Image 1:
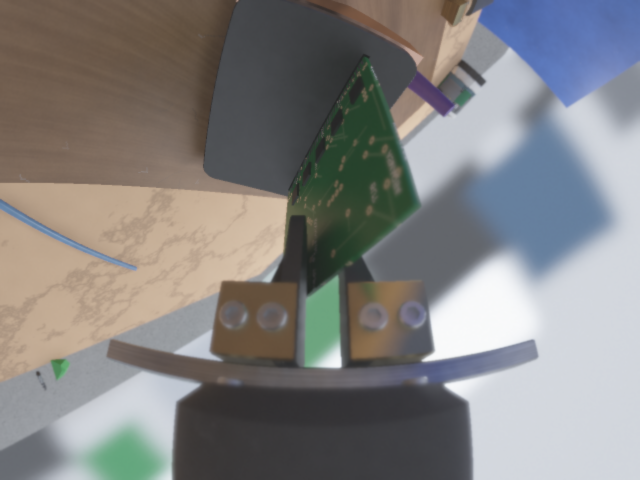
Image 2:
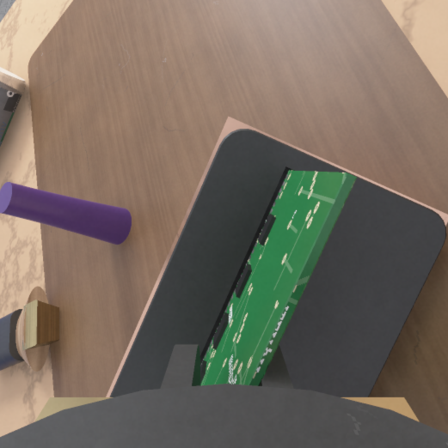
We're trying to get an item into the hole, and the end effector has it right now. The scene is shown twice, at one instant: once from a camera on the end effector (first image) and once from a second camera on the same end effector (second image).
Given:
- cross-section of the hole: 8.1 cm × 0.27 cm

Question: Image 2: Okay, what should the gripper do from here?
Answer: It's lined up and straight, so guide it straight in.
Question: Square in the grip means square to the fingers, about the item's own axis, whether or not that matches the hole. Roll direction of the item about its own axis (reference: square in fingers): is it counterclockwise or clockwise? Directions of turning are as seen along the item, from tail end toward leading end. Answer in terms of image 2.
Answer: clockwise
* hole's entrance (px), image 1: (320, 134)
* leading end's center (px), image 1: (319, 136)
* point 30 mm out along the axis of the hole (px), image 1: (319, 185)
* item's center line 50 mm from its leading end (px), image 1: (319, 239)
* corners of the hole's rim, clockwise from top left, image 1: (362, 55), (369, 58), (292, 190), (288, 189)
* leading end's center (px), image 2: (231, 303)
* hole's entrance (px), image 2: (230, 300)
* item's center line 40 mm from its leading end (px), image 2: (232, 359)
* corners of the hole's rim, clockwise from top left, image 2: (284, 169), (293, 173), (179, 424), (170, 420)
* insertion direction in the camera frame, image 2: [0.00, -0.10, 0.99]
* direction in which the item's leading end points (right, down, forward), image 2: [0.01, -0.10, 1.00]
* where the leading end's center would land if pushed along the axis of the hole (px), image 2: (231, 301)
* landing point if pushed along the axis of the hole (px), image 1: (319, 134)
